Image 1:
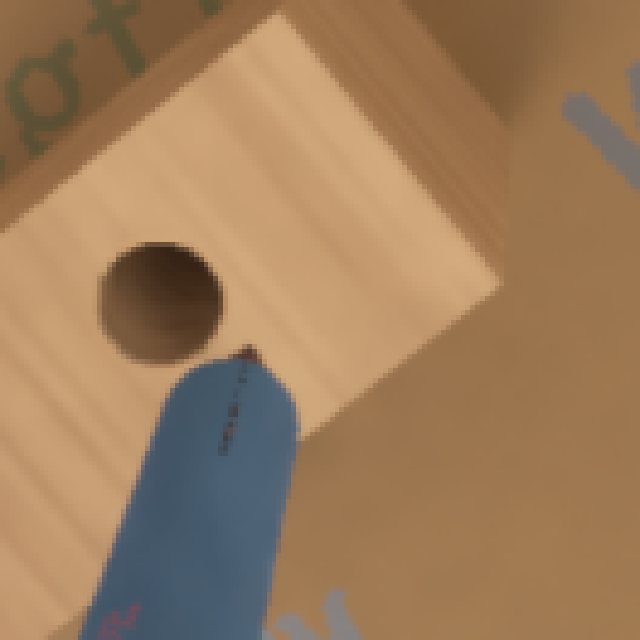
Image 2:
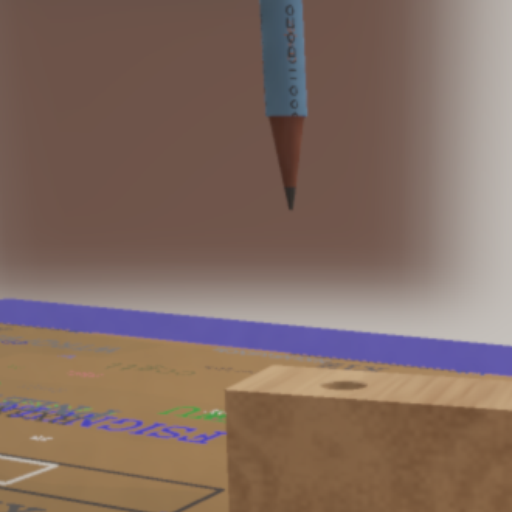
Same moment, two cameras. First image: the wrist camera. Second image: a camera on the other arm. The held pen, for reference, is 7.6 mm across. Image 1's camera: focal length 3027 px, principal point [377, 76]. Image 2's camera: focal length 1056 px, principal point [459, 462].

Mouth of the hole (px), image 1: [160, 303]
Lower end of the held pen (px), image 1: [250, 351]
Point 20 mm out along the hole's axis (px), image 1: [121, 377]
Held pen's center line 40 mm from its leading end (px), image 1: [194, 555]
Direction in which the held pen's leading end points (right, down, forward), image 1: [0.02, -0.15, 0.99]
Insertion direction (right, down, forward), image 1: [0.06, -0.17, 0.98]
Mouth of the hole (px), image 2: [343, 384]
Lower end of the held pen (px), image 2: [291, 210]
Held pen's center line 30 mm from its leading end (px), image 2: [282, 41]
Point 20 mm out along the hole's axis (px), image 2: [343, 281]
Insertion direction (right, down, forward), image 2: [-0.03, 0.96, 0.28]
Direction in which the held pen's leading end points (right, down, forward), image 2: [0.01, 0.96, 0.27]
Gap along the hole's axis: 32.7 mm
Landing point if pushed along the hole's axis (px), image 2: [294, 379]
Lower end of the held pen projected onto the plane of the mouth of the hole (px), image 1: [295, 232]
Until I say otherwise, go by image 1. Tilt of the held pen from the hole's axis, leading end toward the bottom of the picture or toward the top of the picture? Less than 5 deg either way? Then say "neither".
neither
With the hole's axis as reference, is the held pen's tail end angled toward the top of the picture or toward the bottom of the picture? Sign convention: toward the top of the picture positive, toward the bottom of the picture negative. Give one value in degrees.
1
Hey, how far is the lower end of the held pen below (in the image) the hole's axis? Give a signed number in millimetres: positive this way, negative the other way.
-5.3
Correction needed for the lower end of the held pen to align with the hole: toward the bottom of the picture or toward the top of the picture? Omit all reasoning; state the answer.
Down
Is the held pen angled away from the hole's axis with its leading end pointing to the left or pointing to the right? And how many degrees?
Left, 2 deg
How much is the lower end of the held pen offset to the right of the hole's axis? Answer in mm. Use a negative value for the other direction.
9.7
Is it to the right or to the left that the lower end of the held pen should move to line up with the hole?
Left
